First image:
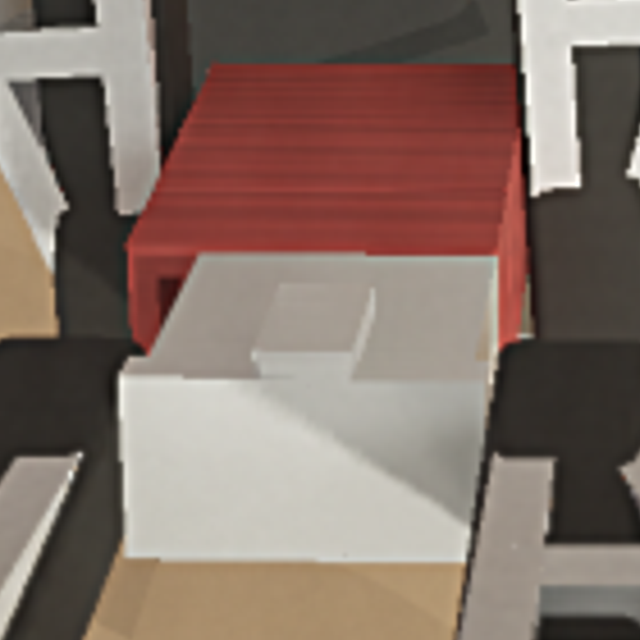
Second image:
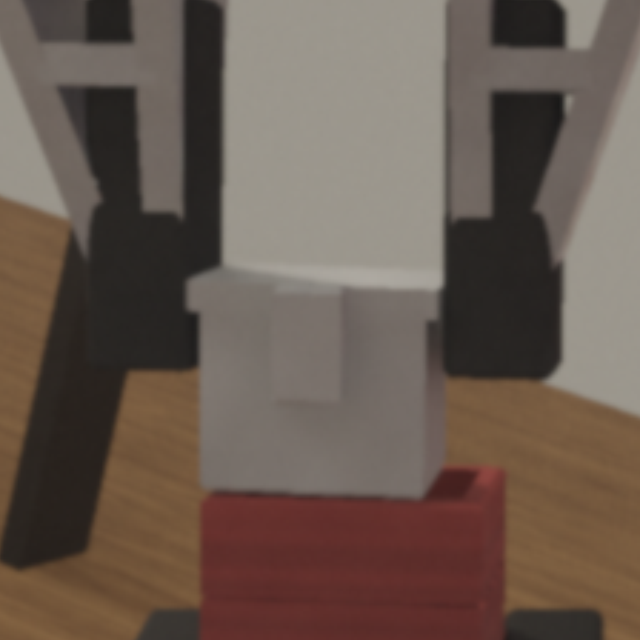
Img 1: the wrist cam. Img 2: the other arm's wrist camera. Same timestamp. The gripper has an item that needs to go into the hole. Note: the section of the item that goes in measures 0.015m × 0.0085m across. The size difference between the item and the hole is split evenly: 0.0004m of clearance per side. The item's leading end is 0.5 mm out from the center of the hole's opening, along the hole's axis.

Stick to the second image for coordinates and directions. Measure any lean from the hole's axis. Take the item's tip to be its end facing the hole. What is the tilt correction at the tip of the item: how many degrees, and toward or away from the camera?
3° toward the camera

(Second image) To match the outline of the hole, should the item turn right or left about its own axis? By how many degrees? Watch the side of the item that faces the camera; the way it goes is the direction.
0 degrees

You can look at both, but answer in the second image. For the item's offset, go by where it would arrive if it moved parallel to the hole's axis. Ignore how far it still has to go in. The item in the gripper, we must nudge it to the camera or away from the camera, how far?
Away from the camera, 1 mm.

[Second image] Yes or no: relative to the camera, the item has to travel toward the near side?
No

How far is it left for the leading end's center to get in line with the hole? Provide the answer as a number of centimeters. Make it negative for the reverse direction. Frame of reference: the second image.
-0.2

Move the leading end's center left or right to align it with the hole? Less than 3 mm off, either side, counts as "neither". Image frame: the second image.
neither
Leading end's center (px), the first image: (351, 329)
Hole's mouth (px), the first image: (315, 358)
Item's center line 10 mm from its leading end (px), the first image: (319, 426)
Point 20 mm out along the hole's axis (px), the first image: (246, 595)
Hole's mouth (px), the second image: (361, 480)
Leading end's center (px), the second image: (326, 478)
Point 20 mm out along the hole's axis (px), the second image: (363, 194)
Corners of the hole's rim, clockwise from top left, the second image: (230, 491), (269, 463), (482, 469), (462, 498)
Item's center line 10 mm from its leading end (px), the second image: (327, 335)
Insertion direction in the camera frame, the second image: [-0.01, 1.00, 0.05]
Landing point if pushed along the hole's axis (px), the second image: (326, 485)
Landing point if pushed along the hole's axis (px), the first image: (353, 324)

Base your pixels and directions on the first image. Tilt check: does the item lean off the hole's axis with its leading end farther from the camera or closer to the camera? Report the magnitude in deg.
Farther, 3 degrees

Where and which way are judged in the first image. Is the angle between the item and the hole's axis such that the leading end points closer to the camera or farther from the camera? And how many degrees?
Farther, 3 degrees
